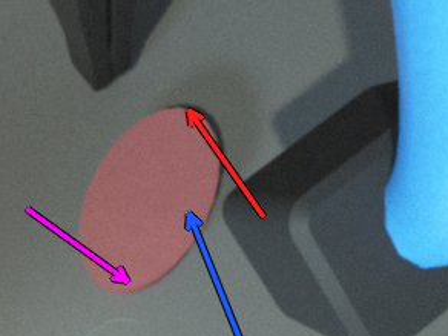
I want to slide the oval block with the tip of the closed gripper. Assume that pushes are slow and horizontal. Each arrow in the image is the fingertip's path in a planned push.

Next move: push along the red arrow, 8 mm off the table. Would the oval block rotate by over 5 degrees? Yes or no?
Yes
